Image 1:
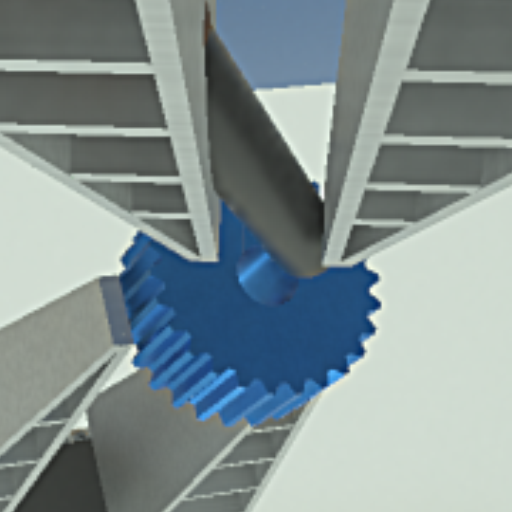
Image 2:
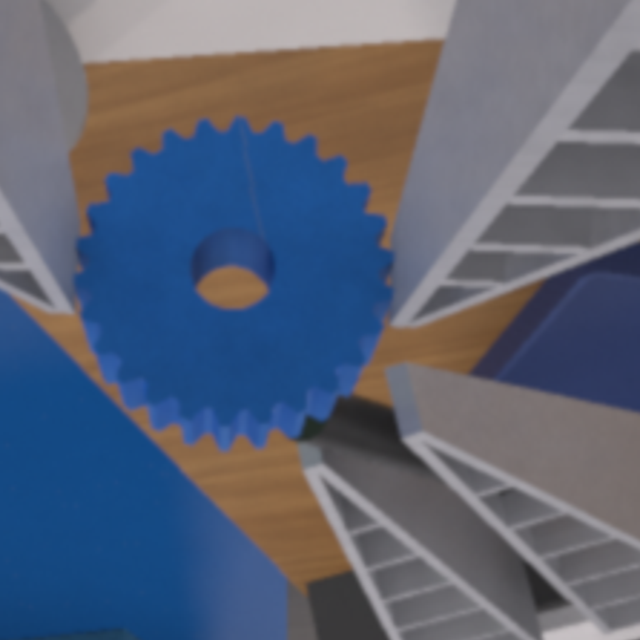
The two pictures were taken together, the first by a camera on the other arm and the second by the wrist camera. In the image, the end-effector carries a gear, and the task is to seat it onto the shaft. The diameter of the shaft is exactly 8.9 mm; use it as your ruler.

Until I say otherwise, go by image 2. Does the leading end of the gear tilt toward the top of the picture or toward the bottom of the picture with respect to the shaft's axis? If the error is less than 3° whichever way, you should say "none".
down
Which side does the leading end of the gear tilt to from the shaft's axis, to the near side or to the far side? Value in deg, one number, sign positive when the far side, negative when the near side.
36
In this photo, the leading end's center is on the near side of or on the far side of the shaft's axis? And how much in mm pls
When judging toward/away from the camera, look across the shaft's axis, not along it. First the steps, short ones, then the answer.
Image 2: leading end at (231, 304), shaft at (303, 410)
Image 1: leading end at (268, 274), shaft at (305, 242)
Let g be the gap along the axis, d the offset away from image 2's camera, and s the offset downward in image 2
s ≈ -9.9 mm
In image 2 it looks 11.9 mm out along the axis: 0.59 g + 0.8 d + 0.03 s = 11.9
In image 1 it looks -6.9 mm across the axis (right is positive): 1.0 d + 0.01 s = -6.9
Solving: g = 29.9 mm, d = -6.8 mm
=> 6.8 mm to the near side
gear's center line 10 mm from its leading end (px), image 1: (240, 299)
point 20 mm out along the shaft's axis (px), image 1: (335, 282)
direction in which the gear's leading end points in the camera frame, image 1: [0.34, -0.33, -0.88]
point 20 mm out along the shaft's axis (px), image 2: (214, 383)
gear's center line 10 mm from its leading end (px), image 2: (232, 281)
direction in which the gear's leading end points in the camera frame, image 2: [0.07, 0.21, 0.98]
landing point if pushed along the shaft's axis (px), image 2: (365, 354)
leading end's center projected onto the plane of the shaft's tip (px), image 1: (215, 214)
